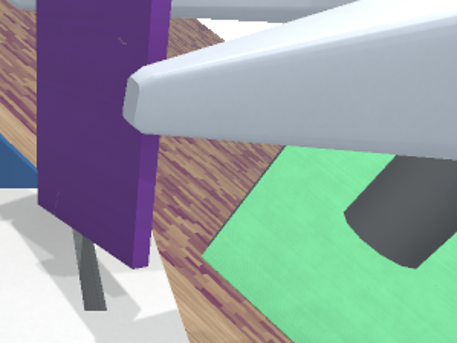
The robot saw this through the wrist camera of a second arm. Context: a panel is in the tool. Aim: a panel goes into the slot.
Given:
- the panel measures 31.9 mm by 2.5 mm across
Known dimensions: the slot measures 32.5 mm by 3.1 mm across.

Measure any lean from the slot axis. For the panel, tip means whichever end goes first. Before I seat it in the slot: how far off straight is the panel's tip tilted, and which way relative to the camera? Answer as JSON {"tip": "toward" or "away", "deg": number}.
{"tip": "toward", "deg": 9.5}

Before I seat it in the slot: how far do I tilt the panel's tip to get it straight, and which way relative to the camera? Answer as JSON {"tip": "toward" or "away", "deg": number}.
{"tip": "away", "deg": 9.5}

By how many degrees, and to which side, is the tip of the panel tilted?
2.9° to the right

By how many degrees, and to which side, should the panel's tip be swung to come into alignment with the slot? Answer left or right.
2.9 degrees, left

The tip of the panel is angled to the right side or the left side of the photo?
It is angled to the right side.

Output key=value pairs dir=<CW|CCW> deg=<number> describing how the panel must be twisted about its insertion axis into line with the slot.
dir=CW deg=20.9
